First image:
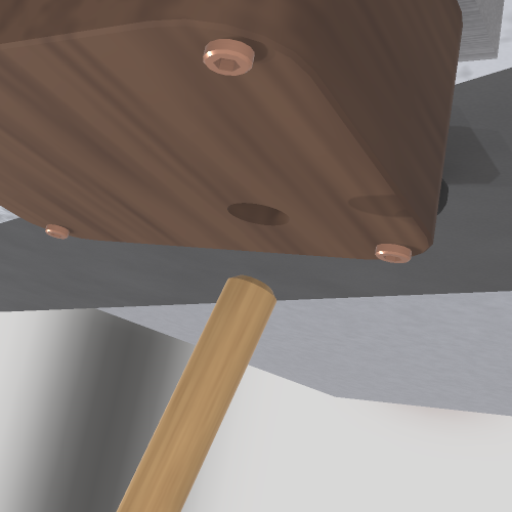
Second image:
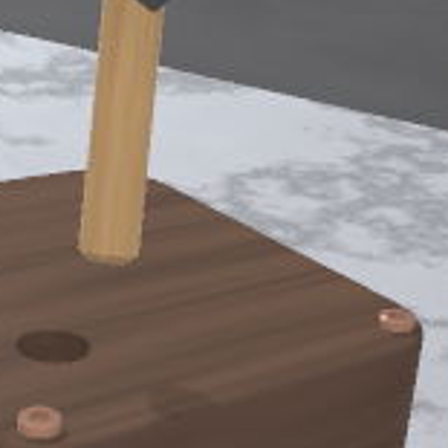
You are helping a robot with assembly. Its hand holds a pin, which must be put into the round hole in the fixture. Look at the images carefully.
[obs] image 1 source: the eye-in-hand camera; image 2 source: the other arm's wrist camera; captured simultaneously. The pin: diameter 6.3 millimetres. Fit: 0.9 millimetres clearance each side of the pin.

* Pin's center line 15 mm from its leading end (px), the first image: (202, 395)
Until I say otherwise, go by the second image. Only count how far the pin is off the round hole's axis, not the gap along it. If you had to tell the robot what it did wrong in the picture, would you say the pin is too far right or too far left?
I'd say it's too far right.
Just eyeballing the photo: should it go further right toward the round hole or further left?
It should go further left.
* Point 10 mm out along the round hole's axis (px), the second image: (60, 259)
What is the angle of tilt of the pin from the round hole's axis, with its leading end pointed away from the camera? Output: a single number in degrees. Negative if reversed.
-13
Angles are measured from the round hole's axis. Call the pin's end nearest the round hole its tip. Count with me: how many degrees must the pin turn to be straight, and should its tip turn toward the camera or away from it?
13 degrees, away from the camera.
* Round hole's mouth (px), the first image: (258, 214)
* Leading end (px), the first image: (254, 284)
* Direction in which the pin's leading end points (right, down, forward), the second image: [-0.11, 0.99, 0.11]
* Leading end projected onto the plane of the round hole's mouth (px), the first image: (270, 204)
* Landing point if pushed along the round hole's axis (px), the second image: (99, 351)
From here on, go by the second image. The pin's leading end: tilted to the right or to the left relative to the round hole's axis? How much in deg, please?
1 degree left
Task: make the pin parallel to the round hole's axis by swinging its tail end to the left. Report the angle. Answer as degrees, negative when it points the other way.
1
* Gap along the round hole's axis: 11 mm
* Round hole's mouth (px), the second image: (53, 346)
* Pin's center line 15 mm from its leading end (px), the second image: (122, 116)
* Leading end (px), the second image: (107, 260)
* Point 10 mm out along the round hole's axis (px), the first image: (243, 286)
